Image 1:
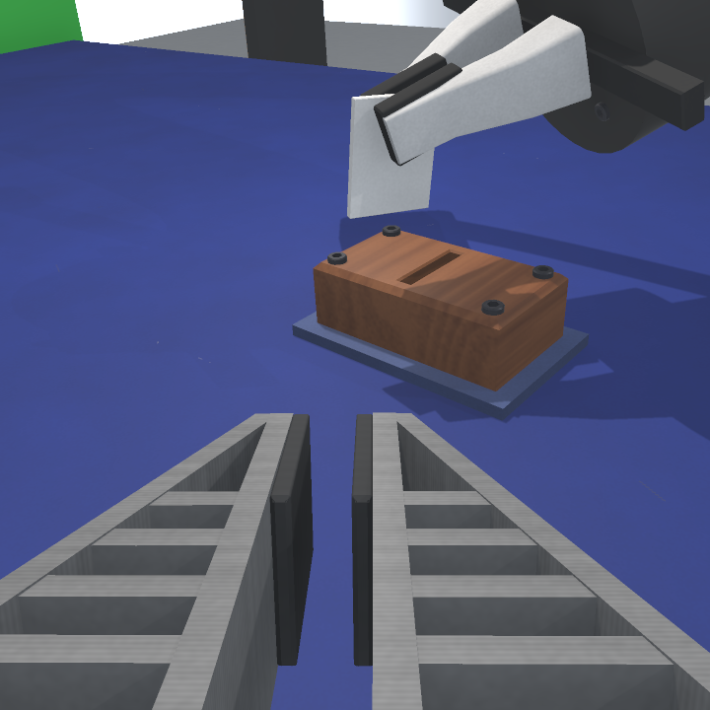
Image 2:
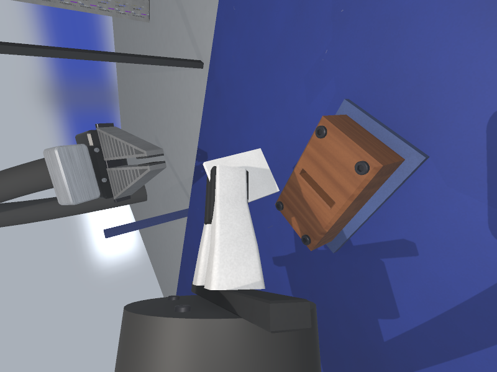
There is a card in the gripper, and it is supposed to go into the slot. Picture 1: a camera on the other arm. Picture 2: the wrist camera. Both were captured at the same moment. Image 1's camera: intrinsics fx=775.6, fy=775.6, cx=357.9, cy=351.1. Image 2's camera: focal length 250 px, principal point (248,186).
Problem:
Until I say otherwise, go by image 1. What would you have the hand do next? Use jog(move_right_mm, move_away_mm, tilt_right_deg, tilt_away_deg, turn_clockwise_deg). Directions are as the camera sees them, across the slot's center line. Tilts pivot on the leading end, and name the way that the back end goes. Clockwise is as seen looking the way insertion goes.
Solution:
jog(12.1, 10.9, -5, 3, -25)
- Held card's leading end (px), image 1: (388,212)
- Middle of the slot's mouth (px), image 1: (431,266)
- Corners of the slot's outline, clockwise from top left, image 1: (398,279), (450,250), (461,253), (410,283)
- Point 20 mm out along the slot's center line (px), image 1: (431,202)
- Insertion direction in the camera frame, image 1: [0.05, 0.86, 0.51]
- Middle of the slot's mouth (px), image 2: (315,187)
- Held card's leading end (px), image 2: (269,169)
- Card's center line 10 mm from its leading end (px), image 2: (253,174)
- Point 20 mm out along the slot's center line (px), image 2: (287,195)
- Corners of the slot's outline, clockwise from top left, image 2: (301,168), (334,202), (330,208), (298,174)
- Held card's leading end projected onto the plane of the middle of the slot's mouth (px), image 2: (299,163)
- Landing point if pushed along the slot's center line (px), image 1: (390,282)
